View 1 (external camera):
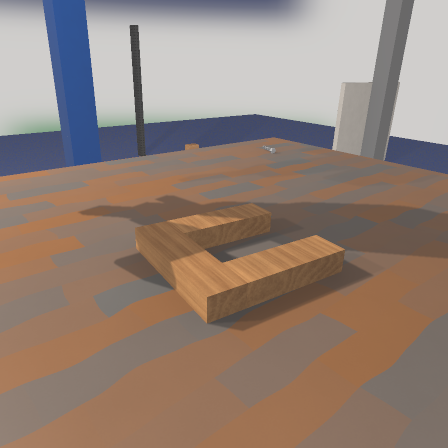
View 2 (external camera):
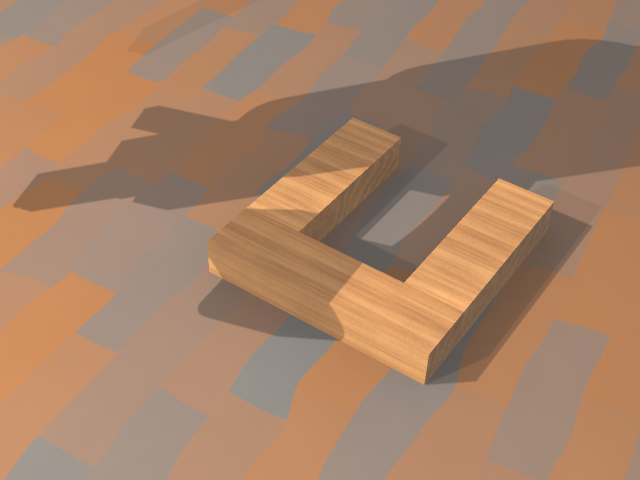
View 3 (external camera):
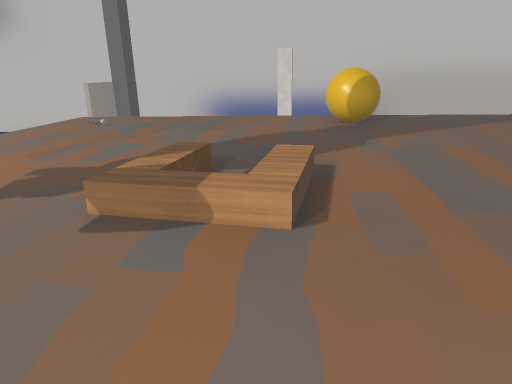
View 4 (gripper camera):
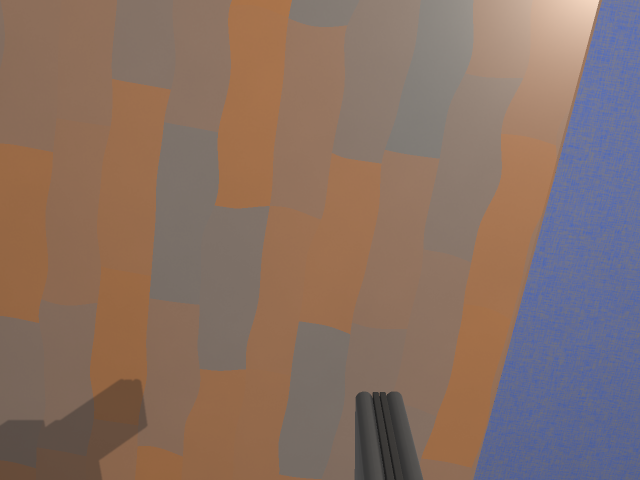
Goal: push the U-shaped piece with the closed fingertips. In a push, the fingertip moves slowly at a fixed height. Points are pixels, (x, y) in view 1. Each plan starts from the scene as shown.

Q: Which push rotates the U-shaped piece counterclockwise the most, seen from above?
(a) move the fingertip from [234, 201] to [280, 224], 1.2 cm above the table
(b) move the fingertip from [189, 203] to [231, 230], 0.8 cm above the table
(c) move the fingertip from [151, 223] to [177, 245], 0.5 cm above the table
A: (c)

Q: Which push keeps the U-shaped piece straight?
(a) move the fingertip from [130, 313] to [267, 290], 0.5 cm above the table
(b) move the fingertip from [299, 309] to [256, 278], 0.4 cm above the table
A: (b)

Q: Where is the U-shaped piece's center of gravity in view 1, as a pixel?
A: [225, 251]
